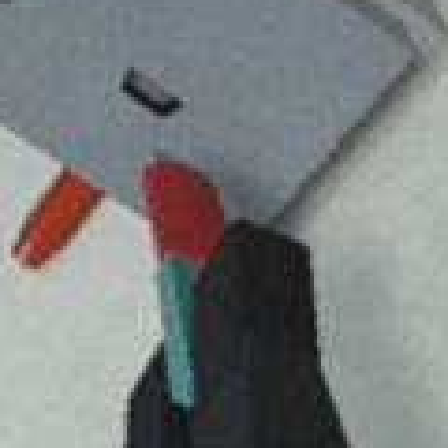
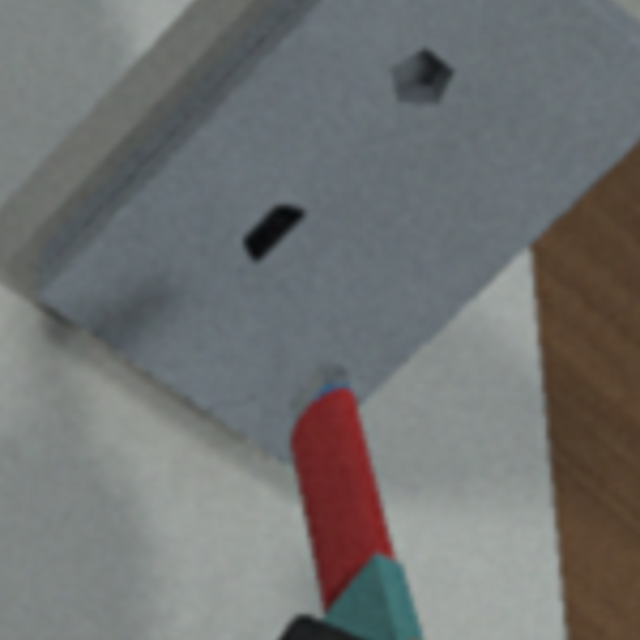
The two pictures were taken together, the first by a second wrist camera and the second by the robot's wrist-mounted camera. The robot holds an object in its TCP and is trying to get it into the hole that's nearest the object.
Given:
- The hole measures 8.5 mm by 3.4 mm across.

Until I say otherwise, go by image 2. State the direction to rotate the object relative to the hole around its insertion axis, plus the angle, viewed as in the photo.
clockwise, 10°
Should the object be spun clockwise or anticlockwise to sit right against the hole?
clockwise
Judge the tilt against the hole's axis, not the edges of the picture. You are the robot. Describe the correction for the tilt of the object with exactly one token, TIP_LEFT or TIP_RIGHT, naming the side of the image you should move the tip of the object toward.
TIP_RIGHT
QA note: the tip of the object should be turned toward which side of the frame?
Right
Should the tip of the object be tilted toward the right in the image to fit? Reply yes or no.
yes
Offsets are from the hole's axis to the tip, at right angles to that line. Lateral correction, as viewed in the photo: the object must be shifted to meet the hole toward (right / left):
Left
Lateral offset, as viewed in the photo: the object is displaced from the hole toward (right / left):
Right
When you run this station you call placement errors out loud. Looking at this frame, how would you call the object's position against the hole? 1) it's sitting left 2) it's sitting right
2
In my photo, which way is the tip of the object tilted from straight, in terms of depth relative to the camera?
Toward the camera
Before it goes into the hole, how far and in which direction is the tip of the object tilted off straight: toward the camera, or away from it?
4° toward the camera
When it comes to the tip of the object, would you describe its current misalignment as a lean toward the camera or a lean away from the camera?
Toward
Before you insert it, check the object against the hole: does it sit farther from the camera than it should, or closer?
Farther
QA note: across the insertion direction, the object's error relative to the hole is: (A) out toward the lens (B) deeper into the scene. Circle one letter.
B
